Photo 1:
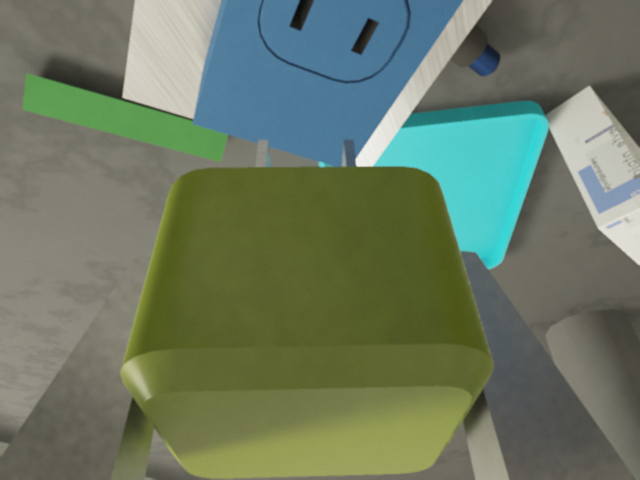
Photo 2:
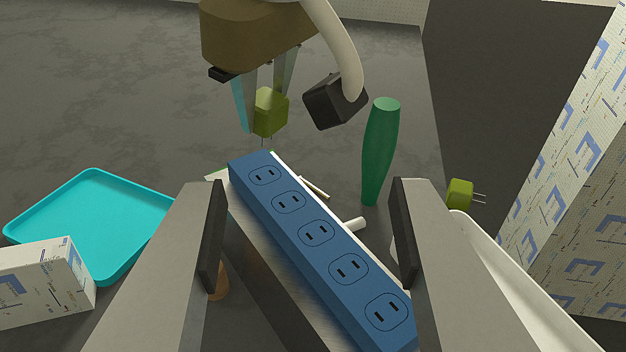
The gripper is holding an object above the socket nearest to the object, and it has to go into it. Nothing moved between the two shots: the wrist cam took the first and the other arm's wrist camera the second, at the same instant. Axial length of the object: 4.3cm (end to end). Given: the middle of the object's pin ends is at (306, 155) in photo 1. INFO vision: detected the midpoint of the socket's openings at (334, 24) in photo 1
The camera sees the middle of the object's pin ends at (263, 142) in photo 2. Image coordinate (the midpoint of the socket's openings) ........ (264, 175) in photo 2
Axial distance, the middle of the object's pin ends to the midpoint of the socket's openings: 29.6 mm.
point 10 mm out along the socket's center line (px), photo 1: (337, 55)
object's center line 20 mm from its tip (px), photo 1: (307, 254)
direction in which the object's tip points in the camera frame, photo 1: [-0.03, -0.75, 0.66]
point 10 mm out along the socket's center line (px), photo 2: (264, 166)
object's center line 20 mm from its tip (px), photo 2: (264, 122)
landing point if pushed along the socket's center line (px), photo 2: (264, 169)
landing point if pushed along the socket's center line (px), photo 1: (303, 47)
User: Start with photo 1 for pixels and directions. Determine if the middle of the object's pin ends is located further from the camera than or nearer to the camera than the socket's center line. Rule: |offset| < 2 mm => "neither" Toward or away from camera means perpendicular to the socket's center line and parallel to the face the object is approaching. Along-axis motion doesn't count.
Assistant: further
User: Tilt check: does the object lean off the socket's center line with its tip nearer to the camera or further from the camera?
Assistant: further
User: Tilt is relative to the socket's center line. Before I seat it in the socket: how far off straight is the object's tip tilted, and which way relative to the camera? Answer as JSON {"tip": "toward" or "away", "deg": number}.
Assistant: {"tip": "away", "deg": 5}
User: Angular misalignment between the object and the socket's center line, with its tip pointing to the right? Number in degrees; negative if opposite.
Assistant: 0
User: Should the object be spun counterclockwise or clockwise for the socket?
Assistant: Clockwise
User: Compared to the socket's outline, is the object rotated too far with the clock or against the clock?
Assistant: against
